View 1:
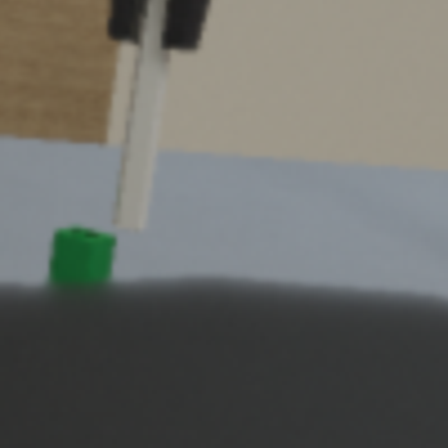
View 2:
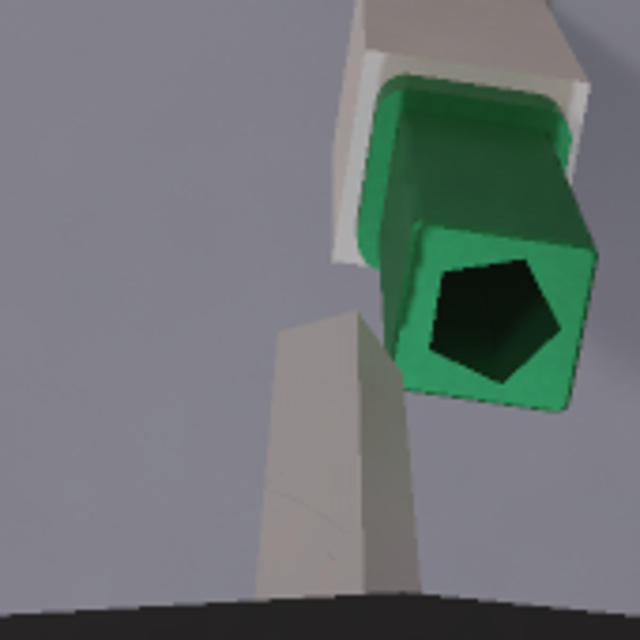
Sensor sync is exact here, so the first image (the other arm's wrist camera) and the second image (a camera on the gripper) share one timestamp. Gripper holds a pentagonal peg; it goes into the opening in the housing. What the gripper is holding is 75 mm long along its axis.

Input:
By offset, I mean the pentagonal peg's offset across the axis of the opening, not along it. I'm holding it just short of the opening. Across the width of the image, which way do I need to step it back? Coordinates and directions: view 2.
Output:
To the right.

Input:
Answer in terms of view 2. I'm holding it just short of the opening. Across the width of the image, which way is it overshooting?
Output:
To the left.

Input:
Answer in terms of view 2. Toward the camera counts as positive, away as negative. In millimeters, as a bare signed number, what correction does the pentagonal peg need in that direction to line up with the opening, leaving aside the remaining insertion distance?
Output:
2

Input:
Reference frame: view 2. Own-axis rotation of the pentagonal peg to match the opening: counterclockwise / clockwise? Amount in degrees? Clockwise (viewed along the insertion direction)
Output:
Clockwise, 7 deg

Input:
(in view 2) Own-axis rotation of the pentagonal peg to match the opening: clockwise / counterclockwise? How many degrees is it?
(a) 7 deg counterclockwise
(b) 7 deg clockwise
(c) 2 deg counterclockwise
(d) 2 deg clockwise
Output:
b

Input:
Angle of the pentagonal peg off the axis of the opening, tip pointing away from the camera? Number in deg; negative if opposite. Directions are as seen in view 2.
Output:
0
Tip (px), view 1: (128, 228)
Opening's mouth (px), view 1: (85, 233)
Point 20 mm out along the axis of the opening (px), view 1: (94, 167)
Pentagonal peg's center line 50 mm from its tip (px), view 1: (152, 60)
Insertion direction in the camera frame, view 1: [-0.14, 0.99, 0.06]
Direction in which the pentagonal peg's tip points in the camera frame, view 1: [-0.14, 0.99, 0.06]
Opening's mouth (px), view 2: (492, 319)
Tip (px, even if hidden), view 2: (333, 369)
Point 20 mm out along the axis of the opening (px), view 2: (512, 412)
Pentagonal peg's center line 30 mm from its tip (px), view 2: (332, 534)
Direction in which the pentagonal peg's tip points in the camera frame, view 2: [0.00, -0.27, 0.96]
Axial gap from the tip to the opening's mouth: 3 mm
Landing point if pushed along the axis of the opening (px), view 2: (333, 354)
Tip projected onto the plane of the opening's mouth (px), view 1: (126, 239)
